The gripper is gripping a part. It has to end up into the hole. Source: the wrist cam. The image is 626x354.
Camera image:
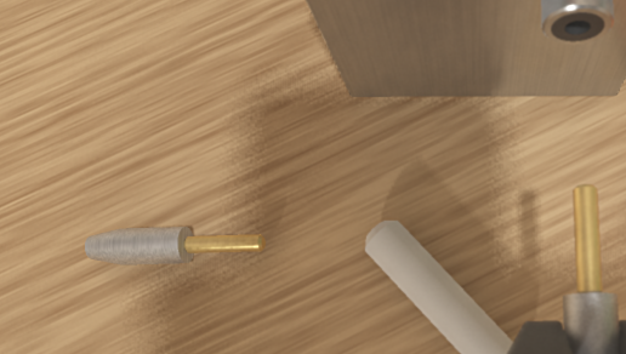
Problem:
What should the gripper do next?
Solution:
It's lined up and straight, so guide it straight in.
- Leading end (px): (585, 186)
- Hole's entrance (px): (577, 27)
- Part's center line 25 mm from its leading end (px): (591, 340)
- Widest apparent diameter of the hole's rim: 26 px
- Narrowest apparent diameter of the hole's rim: 14 px
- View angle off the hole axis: 59.8°
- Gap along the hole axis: 28.7 mm
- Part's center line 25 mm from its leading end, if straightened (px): (590, 340)
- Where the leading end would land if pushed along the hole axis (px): (579, 25)
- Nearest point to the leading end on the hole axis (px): (583, 187)
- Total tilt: 0.7°
